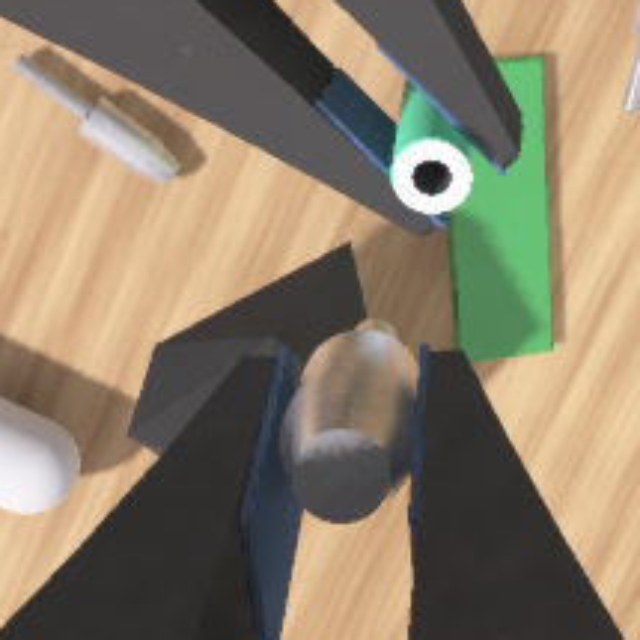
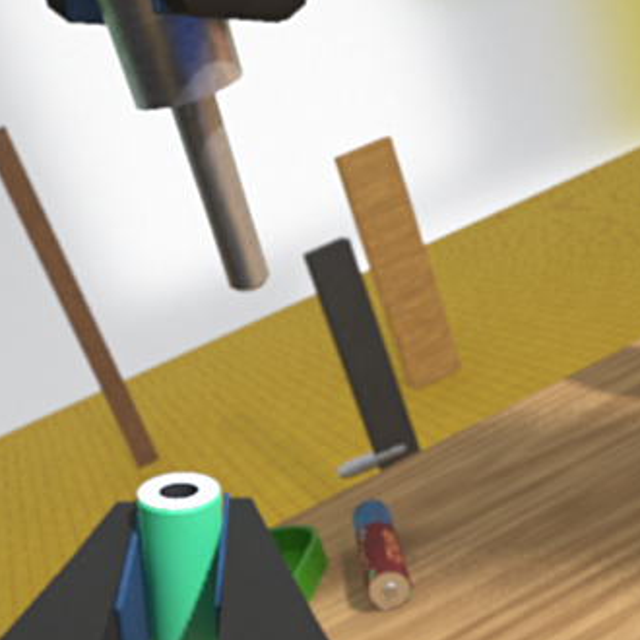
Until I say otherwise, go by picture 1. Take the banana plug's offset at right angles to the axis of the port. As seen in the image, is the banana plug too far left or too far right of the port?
Too far left
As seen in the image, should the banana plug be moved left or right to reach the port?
Right
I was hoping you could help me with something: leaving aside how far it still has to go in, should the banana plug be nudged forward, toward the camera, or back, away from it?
forward
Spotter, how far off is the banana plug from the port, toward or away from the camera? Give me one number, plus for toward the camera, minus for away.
-7 mm
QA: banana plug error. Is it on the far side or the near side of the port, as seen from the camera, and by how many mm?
Far side, 7 mm
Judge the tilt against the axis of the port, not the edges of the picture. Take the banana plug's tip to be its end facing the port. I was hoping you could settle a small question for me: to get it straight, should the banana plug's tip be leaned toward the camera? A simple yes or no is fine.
Yes
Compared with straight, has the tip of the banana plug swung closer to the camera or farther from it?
farther
